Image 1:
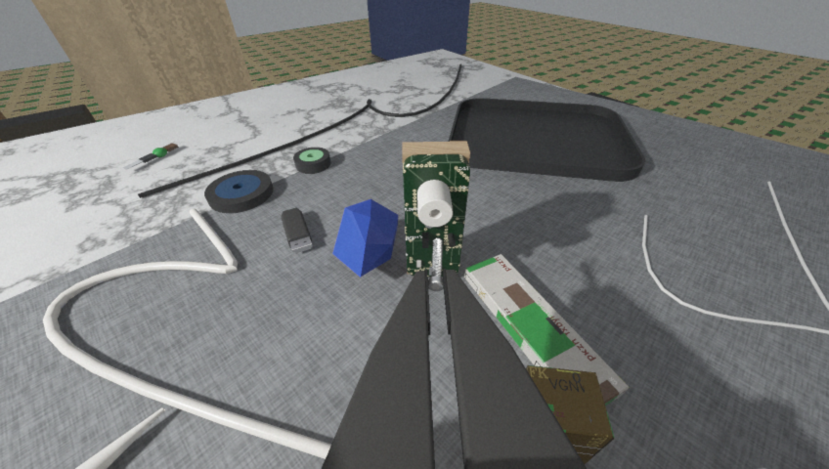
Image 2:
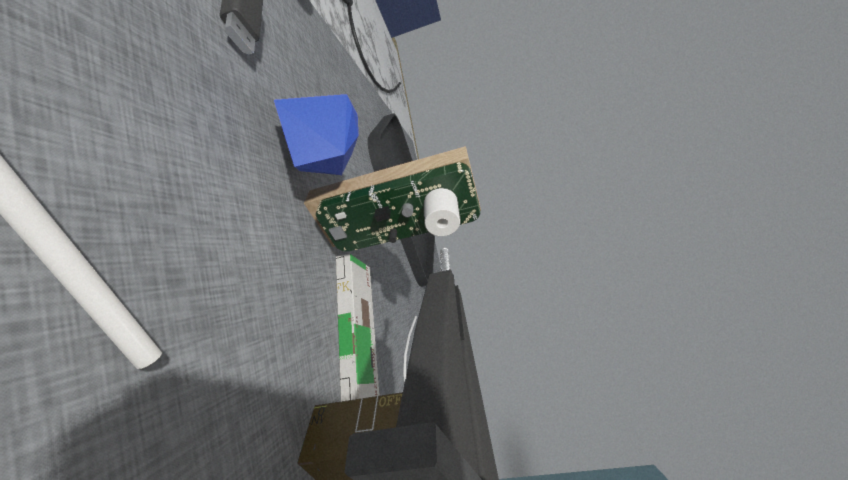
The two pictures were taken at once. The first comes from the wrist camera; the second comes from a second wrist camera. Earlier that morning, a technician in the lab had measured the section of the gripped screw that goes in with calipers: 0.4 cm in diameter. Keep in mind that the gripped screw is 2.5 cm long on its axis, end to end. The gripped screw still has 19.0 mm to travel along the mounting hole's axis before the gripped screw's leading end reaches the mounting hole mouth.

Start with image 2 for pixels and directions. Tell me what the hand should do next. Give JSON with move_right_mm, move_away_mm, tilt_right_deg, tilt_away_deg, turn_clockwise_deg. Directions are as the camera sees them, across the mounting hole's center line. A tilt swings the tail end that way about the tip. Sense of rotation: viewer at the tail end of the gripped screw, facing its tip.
{"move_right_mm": 0.1, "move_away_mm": 0.0, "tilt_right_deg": 1, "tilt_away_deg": 6, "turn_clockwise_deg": 0}

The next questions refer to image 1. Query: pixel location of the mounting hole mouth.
(435, 214)

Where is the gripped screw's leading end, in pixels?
(438, 241)

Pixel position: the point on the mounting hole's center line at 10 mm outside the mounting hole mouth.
(436, 227)

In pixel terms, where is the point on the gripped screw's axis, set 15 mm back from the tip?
(436, 266)

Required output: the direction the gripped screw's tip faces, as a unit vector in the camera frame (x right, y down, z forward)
[0.09, -0.67, 0.74]

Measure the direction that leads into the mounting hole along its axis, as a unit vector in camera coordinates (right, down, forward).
[-0.01, -0.67, 0.74]

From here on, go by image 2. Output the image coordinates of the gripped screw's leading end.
(444, 251)

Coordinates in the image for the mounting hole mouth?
(442, 223)

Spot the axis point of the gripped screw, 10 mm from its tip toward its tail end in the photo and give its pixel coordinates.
(445, 266)

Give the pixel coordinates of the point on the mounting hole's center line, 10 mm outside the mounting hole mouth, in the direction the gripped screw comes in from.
(443, 237)

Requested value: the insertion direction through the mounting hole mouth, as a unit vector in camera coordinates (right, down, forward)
[-0.01, -0.67, 0.74]

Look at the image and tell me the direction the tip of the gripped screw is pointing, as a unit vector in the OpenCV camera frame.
[0.01, -0.60, 0.80]

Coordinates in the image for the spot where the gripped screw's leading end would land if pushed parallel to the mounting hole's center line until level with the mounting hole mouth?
(442, 223)

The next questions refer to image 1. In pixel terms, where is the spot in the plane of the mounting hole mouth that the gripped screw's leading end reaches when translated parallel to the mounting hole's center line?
(435, 214)
